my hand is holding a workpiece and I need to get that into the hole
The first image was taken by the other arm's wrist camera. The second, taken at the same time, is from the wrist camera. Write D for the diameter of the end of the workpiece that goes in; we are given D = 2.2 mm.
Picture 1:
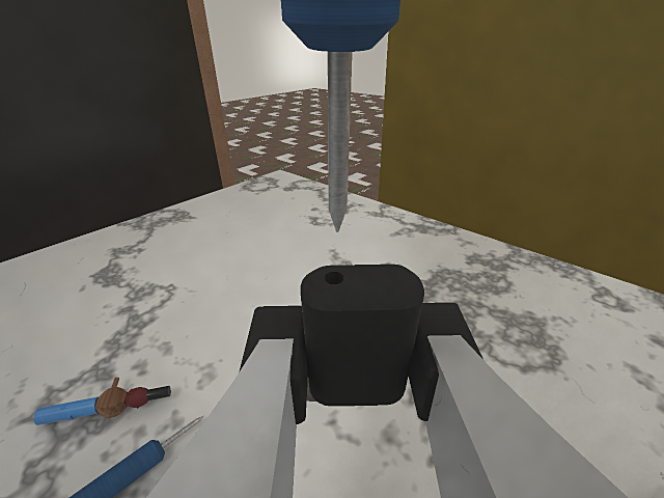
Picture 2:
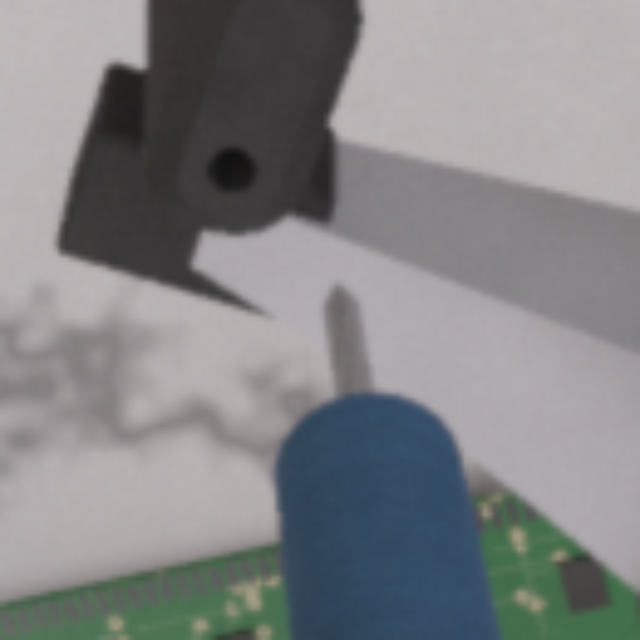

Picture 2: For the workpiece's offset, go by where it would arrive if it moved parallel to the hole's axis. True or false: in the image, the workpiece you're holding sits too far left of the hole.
False
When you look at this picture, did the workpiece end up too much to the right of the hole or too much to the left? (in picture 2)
right
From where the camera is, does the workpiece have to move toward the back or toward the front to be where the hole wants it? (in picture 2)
front
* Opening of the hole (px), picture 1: [334, 277]
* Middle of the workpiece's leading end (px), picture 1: [337, 231]
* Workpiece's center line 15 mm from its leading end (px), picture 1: [339, 103]
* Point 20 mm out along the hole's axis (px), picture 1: [332, 157]
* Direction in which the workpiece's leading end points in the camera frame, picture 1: [0.00, 0.79, 0.62]
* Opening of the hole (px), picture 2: [232, 170]
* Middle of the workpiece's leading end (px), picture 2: [337, 284]
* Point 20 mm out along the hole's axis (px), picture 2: [240, 322]
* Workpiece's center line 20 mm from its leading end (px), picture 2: [365, 456]
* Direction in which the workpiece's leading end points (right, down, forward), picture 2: [-0.02, -0.45, 0.89]
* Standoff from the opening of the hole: 12.8 mm
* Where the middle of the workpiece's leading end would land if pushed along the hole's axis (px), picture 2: [325, 190]
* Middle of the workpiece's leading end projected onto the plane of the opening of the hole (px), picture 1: [337, 304]
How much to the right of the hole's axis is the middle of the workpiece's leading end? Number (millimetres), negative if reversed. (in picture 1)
0.5
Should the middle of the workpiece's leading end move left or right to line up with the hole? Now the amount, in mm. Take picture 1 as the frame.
Left, 0.5 mm
